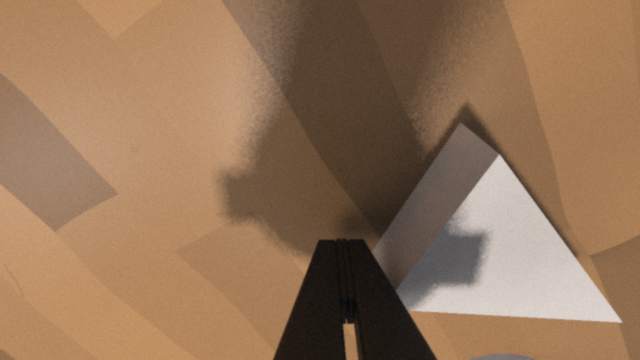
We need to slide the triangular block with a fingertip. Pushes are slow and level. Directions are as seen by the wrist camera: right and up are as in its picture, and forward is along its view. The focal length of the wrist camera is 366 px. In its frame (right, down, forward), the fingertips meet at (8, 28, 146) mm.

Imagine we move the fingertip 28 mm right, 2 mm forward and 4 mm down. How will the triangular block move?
It slides, and turns counterclockwise by about 25° (seen from above).
